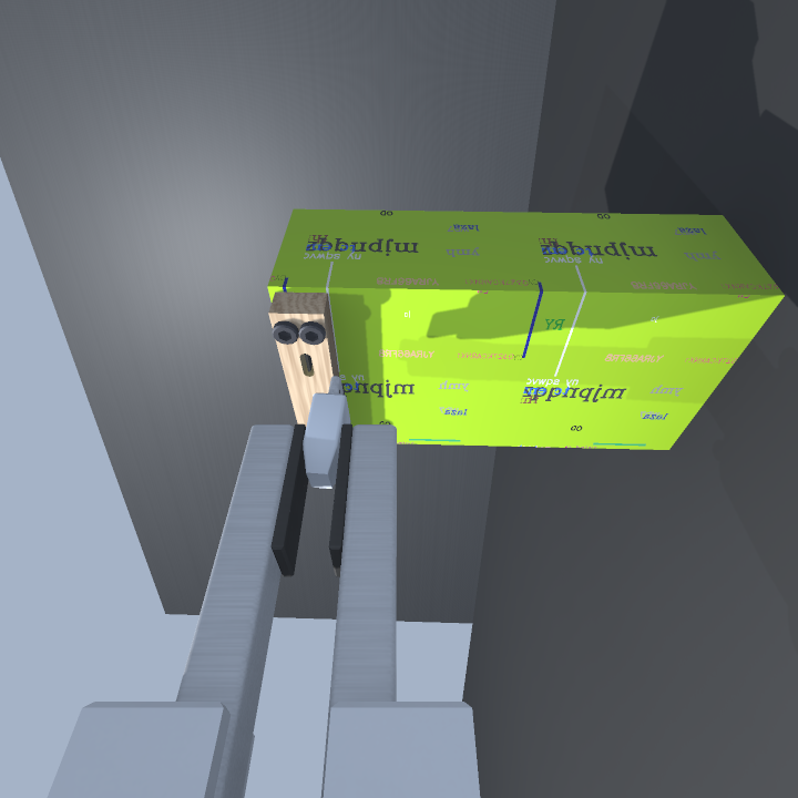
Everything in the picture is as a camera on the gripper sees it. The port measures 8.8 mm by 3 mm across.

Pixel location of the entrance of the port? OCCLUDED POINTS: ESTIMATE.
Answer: [307, 365]

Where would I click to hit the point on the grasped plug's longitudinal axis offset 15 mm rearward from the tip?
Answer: [328, 435]

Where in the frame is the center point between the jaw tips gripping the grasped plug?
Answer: [326, 440]

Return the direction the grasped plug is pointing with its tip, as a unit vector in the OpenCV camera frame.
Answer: [0.08, -0.83, 0.54]

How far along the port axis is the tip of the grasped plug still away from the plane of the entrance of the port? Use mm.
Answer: 6.7 mm

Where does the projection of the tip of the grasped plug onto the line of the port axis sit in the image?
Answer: [303, 383]

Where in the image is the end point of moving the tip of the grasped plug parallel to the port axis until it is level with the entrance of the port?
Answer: [340, 366]

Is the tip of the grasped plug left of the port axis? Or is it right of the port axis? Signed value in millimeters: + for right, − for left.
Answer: 8.6

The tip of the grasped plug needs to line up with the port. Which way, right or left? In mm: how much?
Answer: 8.6 mm left

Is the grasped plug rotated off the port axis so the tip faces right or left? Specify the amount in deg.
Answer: 1 degree right

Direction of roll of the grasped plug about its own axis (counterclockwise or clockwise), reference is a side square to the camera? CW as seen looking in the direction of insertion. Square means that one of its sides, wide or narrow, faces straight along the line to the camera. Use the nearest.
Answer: Counterclockwise

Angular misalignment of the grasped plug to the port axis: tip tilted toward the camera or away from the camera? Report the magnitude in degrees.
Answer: 8 degrees toward

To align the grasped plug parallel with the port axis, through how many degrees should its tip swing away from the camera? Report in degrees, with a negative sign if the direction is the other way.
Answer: 8

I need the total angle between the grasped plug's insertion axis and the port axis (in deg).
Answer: 8
